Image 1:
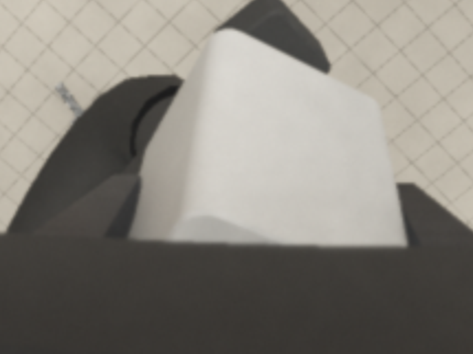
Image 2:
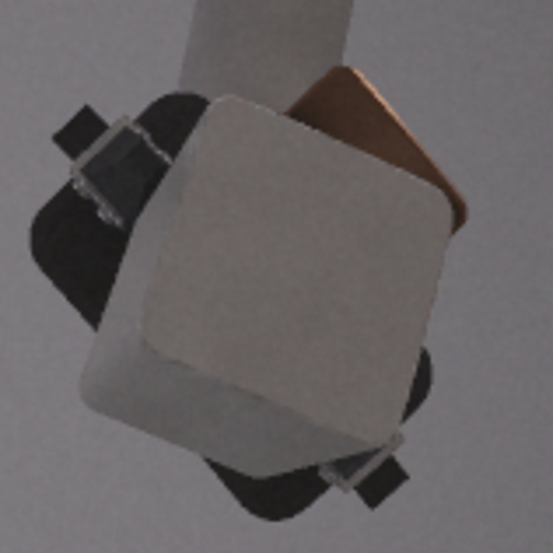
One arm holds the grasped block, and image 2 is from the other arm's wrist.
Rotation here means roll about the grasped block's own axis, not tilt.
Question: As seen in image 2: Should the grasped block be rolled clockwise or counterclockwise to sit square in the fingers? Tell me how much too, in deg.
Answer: clockwise, 28°

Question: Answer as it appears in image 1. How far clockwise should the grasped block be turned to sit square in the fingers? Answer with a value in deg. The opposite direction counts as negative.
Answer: -28

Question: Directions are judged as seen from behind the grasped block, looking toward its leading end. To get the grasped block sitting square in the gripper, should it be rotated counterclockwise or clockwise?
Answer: counterclockwise

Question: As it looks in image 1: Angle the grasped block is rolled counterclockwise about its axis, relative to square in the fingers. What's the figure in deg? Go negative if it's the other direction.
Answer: -28
